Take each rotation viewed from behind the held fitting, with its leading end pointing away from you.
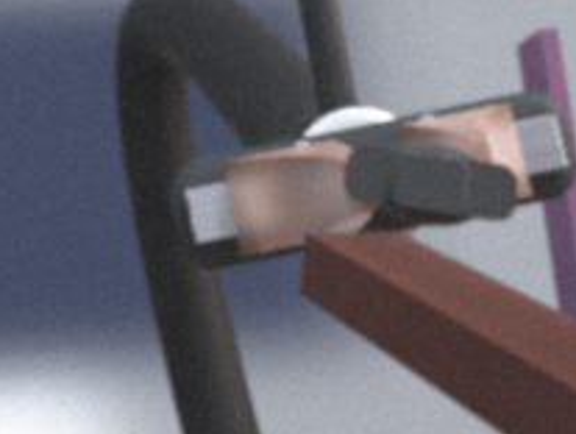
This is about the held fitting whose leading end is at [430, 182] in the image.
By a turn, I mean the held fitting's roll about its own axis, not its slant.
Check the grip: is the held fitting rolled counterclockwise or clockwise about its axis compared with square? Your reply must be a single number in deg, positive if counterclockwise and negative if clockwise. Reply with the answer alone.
19
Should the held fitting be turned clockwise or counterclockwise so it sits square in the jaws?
Clockwise
